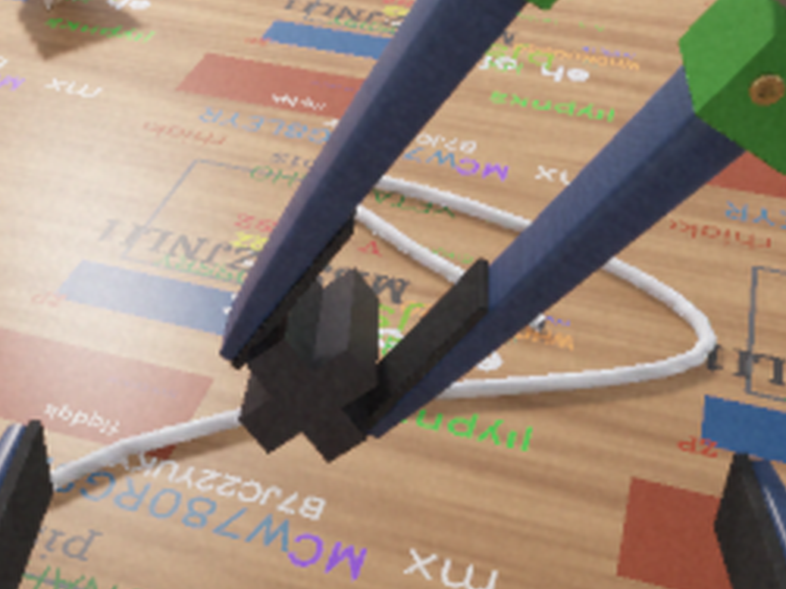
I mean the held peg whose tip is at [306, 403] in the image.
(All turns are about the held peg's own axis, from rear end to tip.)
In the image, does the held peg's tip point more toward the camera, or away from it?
toward
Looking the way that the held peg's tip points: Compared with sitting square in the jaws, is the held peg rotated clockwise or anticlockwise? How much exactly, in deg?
20 degrees anticlockwise
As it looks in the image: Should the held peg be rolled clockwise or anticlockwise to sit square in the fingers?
anticlockwise
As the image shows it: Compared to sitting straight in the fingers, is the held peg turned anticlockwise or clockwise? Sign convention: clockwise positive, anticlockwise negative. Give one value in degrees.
20
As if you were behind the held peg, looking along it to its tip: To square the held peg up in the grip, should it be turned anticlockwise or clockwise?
clockwise
